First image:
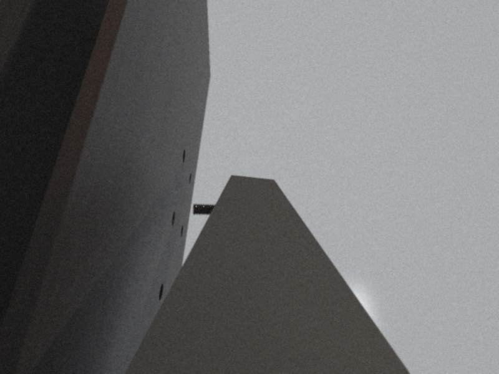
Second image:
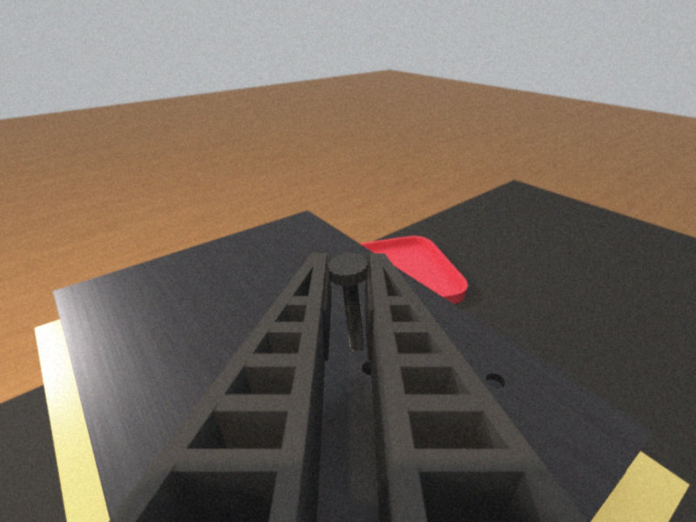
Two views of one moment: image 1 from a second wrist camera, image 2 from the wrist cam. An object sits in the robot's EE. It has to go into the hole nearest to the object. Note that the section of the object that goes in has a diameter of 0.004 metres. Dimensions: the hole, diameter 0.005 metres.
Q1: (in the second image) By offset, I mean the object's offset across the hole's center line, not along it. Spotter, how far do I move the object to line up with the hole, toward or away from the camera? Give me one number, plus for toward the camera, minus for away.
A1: +1.2 mm

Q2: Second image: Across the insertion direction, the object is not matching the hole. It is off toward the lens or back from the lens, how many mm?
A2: Back from the lens, 1.2 mm.

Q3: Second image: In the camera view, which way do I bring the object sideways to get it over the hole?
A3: To the right

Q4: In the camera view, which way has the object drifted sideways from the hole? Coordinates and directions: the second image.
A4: To the left

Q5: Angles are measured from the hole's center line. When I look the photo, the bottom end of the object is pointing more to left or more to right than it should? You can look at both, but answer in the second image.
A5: right

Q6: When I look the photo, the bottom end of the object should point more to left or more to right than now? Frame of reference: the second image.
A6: left
